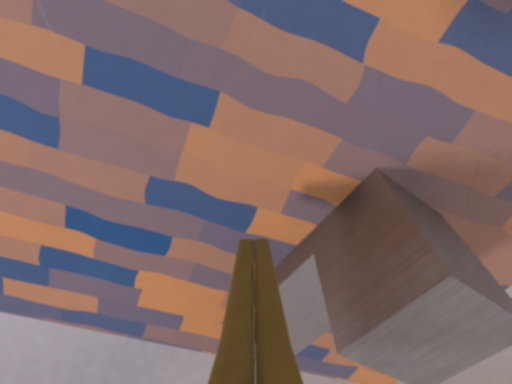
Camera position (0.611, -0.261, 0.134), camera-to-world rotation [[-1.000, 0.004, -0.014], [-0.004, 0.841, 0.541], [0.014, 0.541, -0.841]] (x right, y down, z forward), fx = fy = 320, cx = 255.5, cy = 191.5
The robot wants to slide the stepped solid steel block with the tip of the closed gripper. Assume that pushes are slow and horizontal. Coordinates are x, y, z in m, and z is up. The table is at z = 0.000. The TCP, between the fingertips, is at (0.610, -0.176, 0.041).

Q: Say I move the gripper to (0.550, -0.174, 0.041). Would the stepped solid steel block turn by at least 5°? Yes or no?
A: Yes

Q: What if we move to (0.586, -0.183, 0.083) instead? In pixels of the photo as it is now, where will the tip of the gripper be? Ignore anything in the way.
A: (346, 332)

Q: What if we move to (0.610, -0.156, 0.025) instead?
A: (253, 254)
